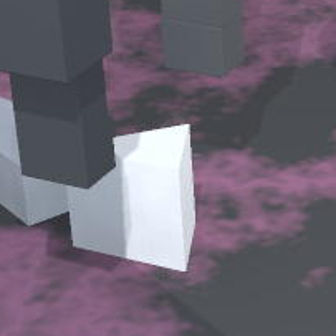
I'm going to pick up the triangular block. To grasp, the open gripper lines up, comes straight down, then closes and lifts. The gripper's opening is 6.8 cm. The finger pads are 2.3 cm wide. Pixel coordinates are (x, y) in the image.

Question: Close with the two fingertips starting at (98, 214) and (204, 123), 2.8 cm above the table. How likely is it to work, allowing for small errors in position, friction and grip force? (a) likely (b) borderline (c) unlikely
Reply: a
